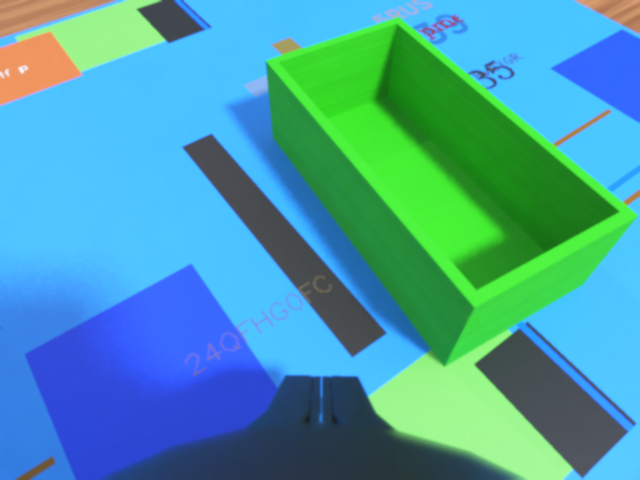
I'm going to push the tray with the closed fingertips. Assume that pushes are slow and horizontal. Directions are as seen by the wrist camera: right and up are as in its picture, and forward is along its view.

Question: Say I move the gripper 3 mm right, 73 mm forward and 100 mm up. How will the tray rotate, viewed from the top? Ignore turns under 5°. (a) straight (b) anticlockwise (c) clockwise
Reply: c

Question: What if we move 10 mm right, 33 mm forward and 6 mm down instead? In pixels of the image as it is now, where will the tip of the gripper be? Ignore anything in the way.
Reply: (350, 403)
